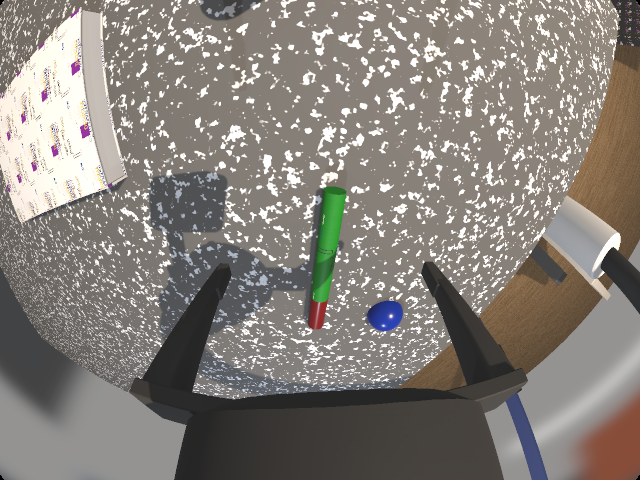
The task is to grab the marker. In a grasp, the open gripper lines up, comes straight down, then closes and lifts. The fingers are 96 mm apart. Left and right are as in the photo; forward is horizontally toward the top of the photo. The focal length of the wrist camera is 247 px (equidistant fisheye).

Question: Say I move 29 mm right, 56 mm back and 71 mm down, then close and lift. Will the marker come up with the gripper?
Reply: Yes.

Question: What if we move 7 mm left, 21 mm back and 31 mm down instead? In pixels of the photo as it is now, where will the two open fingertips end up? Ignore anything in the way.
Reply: [240, 264] and [388, 263]

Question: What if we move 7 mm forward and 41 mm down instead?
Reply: [247, 218] and [401, 217]

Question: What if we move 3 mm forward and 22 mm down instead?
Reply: [240, 240] and [409, 239]

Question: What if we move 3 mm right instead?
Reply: [235, 269] and [426, 267]

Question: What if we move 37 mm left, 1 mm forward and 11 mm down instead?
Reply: [176, 254] and [348, 254]

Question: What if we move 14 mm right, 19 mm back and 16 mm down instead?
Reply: [268, 278] and [427, 275]

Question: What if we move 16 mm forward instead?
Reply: [223, 241] and [429, 240]
